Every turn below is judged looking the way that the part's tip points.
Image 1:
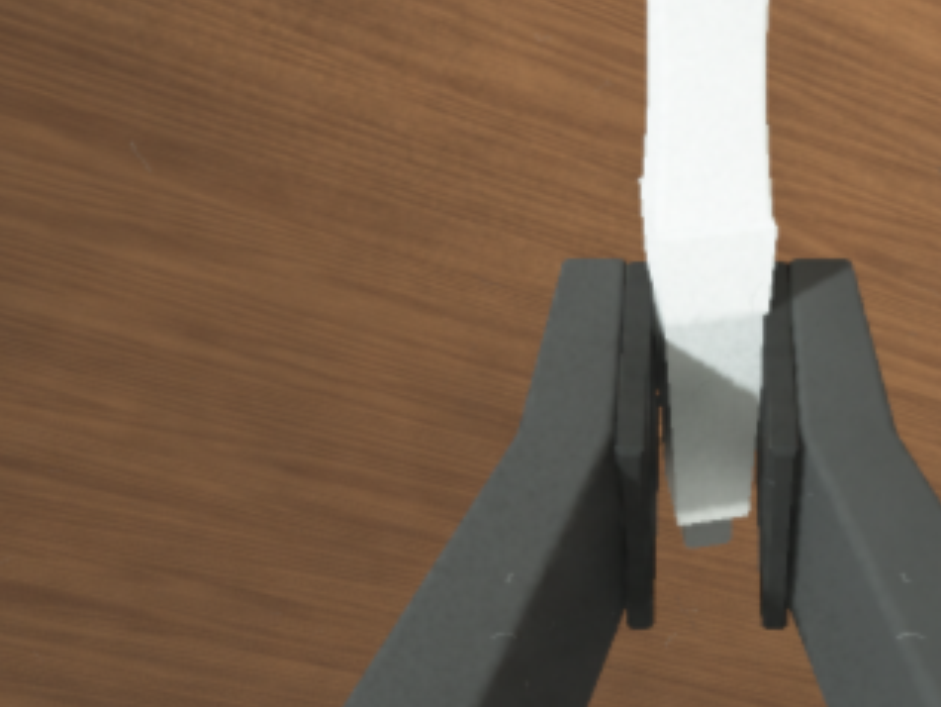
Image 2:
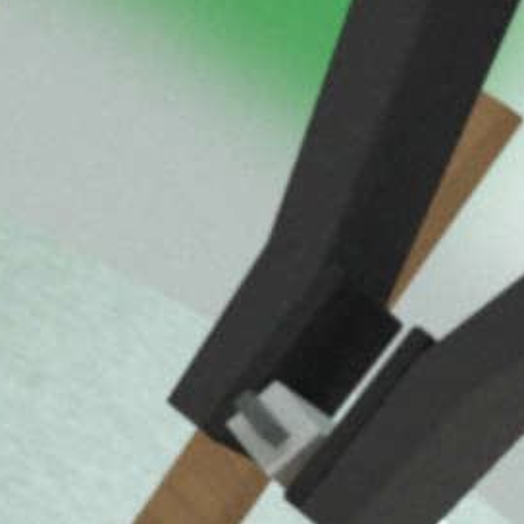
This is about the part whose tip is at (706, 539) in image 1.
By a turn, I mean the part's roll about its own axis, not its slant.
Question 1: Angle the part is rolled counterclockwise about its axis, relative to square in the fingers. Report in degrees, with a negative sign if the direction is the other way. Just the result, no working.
11.3

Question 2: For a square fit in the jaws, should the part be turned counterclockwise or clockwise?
Clockwise

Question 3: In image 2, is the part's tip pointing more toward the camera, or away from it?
Toward
